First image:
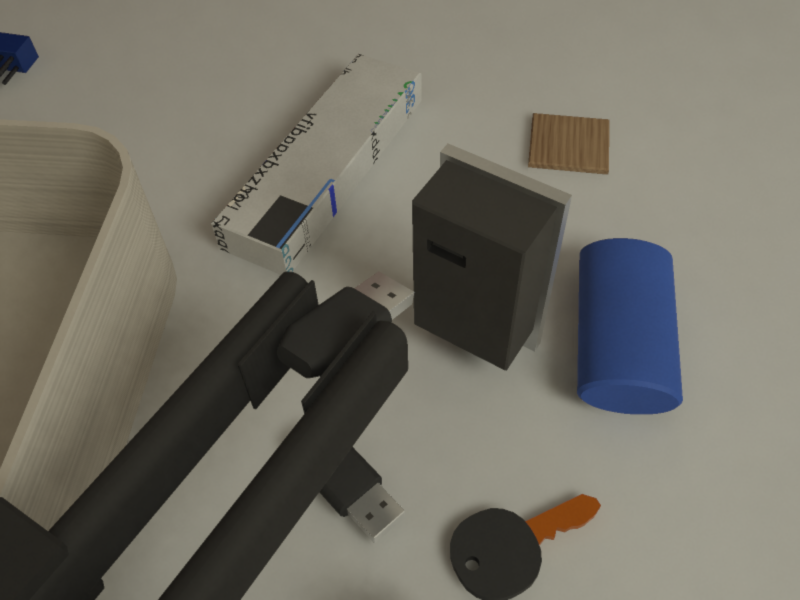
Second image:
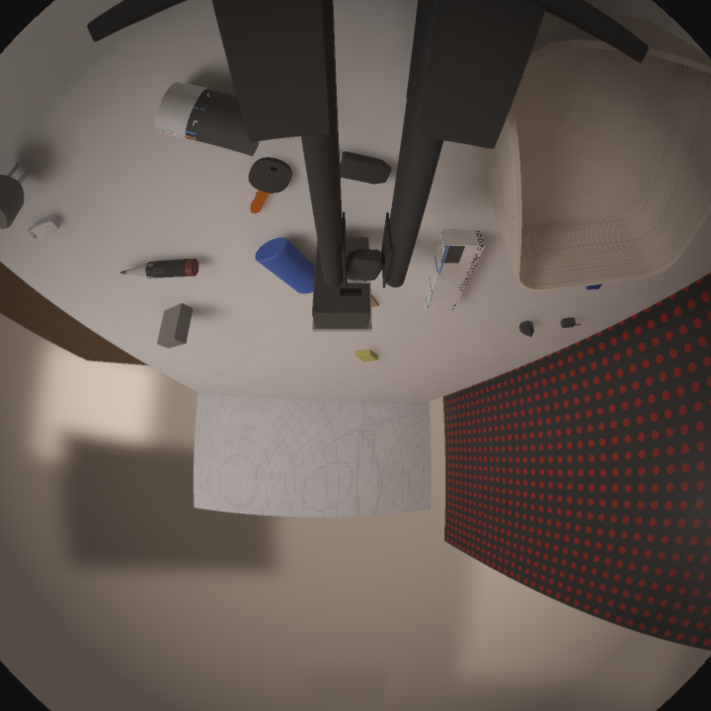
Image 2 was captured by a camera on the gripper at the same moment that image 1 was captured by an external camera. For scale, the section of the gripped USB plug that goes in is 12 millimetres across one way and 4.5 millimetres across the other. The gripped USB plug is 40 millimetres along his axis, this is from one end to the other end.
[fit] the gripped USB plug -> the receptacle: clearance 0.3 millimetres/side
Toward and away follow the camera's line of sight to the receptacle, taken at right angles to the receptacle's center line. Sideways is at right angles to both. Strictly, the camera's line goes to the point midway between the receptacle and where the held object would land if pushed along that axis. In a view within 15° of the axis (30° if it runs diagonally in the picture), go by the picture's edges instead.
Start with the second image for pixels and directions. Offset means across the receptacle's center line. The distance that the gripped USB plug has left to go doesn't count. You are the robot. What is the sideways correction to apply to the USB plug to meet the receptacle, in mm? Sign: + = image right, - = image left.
-4.5 mm

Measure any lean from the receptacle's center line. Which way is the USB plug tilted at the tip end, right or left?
Left

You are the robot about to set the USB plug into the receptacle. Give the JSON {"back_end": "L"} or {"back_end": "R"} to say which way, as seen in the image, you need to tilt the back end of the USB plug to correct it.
{"back_end": "L"}

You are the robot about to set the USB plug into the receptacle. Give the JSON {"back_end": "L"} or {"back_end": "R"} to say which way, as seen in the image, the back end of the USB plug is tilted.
{"back_end": "R"}

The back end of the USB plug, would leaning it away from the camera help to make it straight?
Yes

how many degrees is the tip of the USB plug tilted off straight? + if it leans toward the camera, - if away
-17°

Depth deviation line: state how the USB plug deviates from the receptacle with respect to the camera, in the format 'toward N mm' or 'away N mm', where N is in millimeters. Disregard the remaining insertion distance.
toward 2.6 mm

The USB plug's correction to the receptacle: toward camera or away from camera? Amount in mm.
Away from camera, 2.6 mm.

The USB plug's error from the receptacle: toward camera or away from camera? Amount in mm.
Toward camera, 2.6 mm.
